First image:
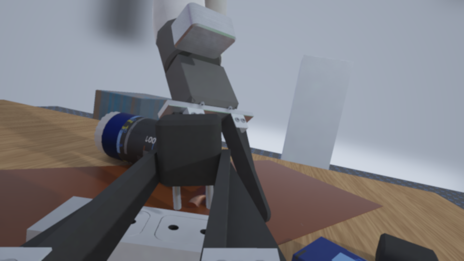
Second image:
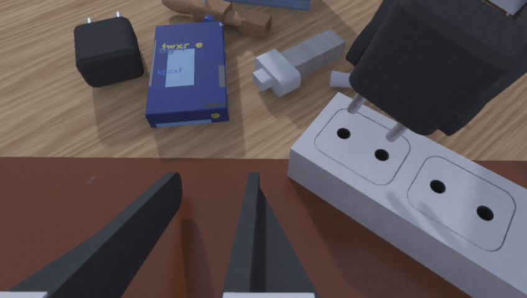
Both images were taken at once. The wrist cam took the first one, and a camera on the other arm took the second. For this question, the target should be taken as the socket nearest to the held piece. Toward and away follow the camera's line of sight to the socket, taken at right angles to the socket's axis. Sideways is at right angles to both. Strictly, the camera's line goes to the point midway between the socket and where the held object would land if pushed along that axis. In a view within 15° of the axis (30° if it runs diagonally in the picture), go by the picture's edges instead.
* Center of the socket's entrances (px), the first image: [189, 229]
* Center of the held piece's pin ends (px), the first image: [193, 208]
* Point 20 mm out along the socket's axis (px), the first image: [194, 198]
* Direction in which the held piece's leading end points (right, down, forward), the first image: [0.01, 0.97, 0.23]
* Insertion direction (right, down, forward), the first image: [-0.18, 0.98, 0.13]
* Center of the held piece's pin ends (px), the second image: [370, 124]
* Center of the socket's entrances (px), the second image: [362, 144]
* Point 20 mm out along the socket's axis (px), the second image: [375, 116]
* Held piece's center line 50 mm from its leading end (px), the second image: [456, 25]
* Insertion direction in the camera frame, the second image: [0.01, 0.53, 0.85]
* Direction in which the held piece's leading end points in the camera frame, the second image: [-0.19, 0.48, 0.85]
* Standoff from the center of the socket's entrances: 14 mm
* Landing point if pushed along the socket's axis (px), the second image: [361, 143]
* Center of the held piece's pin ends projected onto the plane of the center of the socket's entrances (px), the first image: [190, 230]
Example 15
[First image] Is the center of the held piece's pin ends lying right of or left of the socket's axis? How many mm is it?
Right, 1 mm
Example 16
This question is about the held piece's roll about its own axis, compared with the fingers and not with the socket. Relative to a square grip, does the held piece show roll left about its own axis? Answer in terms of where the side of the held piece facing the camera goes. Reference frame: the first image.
No
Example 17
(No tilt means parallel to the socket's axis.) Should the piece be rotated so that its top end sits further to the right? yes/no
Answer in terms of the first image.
yes
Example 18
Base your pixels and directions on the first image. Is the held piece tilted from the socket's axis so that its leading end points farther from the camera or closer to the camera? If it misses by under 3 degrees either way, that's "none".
Farther
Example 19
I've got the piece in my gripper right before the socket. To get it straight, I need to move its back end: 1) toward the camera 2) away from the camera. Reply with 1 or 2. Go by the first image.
2
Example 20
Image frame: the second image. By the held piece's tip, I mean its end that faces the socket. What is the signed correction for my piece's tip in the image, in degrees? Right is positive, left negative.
12°
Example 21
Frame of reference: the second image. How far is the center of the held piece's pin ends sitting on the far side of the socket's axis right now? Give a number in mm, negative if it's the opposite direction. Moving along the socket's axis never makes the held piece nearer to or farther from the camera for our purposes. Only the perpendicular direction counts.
0
